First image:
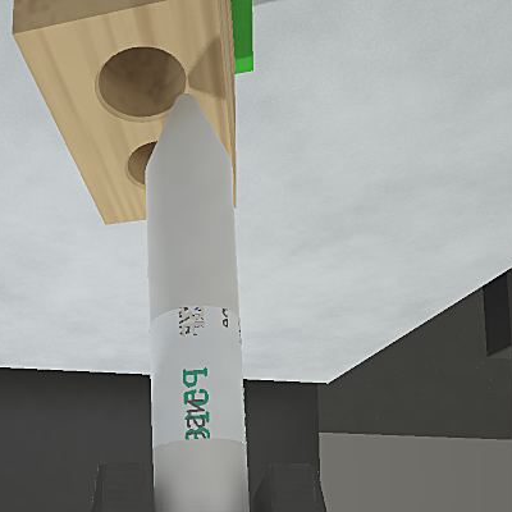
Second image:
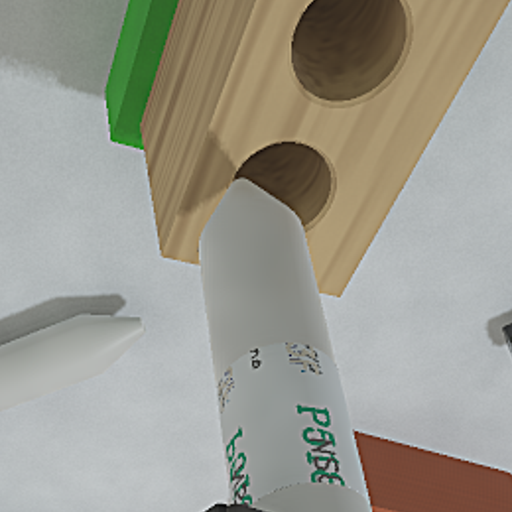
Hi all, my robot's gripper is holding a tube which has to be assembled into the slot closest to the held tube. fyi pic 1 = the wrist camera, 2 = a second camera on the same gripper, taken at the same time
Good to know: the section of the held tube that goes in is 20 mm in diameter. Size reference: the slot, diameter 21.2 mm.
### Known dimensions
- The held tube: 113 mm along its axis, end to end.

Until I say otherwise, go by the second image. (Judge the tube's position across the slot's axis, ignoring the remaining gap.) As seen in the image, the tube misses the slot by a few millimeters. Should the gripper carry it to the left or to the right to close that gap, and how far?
To the right, 7.5 mm

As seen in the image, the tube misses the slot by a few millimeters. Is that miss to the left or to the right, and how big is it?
To the left, 7.5 mm

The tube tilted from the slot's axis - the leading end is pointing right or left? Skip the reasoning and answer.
right

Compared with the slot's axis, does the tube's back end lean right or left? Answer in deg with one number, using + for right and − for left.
-2

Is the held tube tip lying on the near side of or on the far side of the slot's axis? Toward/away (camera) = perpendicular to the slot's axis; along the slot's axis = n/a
near side
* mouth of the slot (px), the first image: (142, 87)
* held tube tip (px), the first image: (185, 102)
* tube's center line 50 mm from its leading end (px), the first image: (193, 300)
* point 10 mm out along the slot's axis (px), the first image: (141, 125)
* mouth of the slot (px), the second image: (281, 193)
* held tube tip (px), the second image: (241, 190)
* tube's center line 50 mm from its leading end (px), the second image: (273, 364)
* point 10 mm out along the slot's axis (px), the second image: (290, 222)
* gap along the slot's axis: 4.8 mm
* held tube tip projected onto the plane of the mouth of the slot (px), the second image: (237, 176)
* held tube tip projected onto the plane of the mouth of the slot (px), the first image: (185, 83)

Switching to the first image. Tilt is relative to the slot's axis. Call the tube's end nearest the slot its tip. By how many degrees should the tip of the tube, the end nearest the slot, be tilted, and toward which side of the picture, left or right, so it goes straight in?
2° to the right

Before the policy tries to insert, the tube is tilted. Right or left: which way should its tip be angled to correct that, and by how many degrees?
Right, 2 degrees

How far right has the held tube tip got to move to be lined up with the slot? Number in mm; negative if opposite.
-10.4

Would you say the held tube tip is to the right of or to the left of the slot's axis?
right
